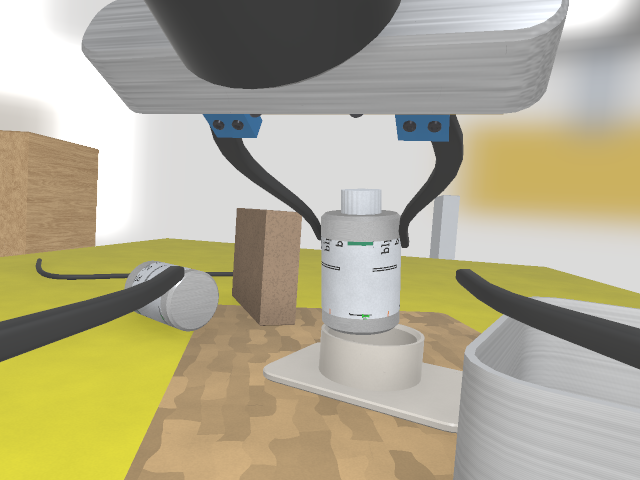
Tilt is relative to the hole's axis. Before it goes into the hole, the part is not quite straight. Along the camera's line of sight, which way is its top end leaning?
Toward the camera
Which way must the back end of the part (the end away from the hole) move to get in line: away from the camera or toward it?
Away from the camera
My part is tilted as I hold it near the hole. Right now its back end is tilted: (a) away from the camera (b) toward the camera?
b
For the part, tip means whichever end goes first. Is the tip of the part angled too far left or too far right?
Too far right
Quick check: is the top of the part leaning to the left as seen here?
Yes.
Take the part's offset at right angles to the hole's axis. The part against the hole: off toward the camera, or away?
away
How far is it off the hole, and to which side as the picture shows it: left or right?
6.8 mm to the left
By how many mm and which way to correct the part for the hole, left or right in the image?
6.8 mm right
